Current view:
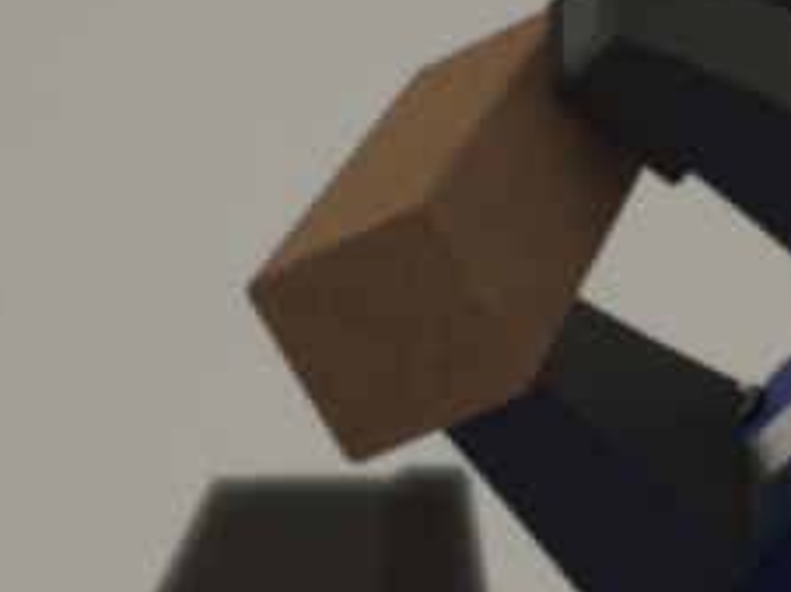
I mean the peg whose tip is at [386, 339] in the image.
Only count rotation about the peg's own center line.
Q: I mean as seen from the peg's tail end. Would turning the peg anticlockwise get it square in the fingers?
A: no
